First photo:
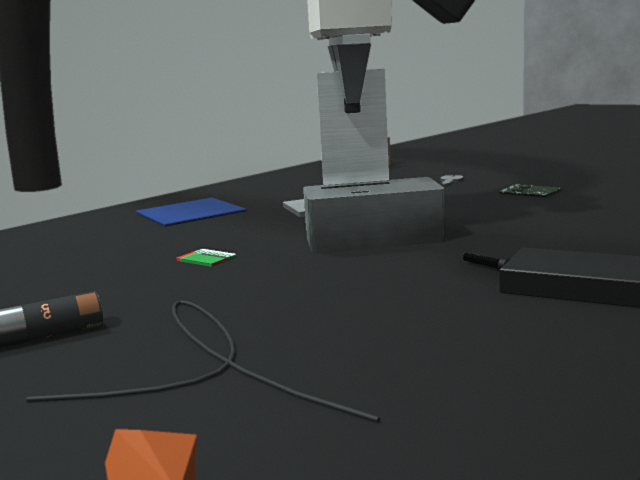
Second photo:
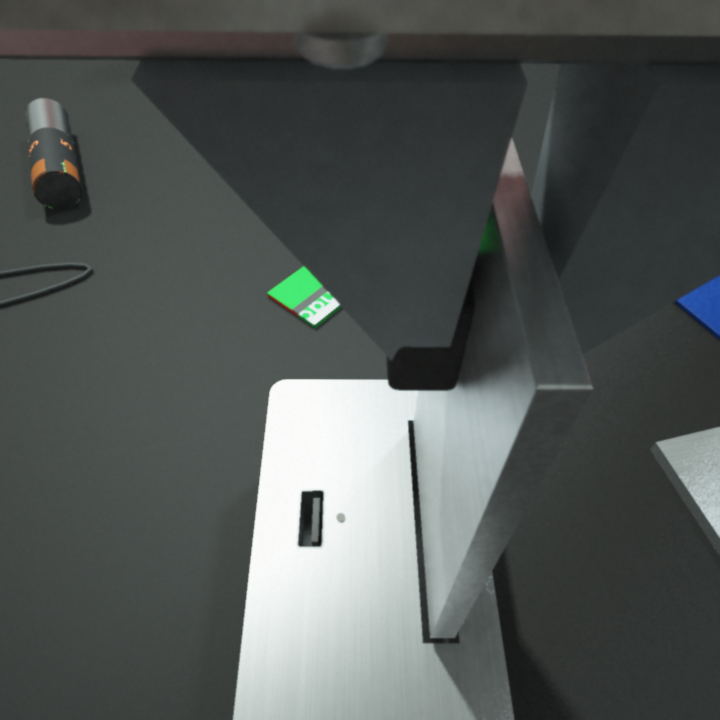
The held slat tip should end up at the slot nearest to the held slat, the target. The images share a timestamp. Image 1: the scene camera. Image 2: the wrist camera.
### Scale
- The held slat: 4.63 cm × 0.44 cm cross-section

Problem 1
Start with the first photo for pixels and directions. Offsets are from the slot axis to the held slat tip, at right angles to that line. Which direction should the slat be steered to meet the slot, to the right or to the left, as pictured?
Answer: It should be steered to the left.

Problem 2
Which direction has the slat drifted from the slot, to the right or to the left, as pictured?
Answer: It has drifted to the right.

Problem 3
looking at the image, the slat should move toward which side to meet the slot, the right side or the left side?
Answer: the left side
